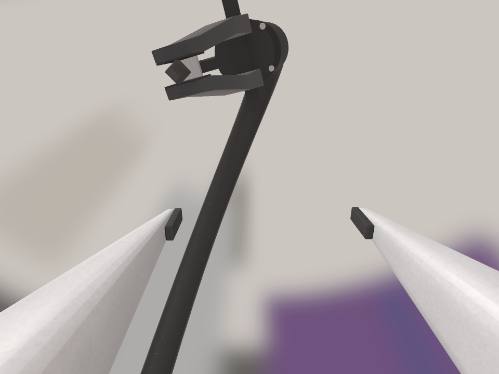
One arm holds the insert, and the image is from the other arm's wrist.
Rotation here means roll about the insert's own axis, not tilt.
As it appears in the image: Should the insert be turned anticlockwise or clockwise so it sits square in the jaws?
clockwise

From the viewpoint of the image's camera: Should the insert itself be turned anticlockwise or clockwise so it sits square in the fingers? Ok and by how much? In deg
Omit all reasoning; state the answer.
clockwise, 29°

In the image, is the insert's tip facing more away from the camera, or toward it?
toward

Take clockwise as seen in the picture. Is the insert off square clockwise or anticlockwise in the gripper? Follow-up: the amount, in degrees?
anticlockwise, 29°
